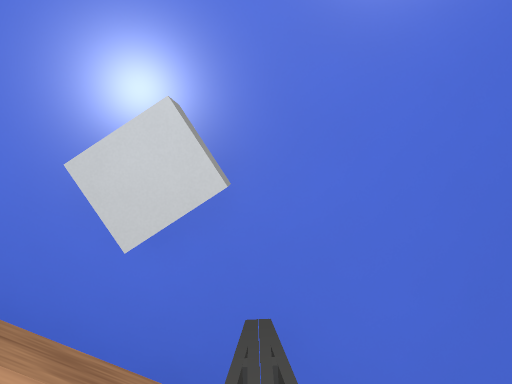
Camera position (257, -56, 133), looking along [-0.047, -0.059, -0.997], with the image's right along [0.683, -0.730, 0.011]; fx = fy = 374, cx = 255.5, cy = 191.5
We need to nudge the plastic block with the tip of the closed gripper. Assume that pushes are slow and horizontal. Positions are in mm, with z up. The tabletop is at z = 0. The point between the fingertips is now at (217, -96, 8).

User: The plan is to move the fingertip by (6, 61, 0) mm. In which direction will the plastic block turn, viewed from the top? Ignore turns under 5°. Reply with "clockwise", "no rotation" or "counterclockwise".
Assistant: clockwise
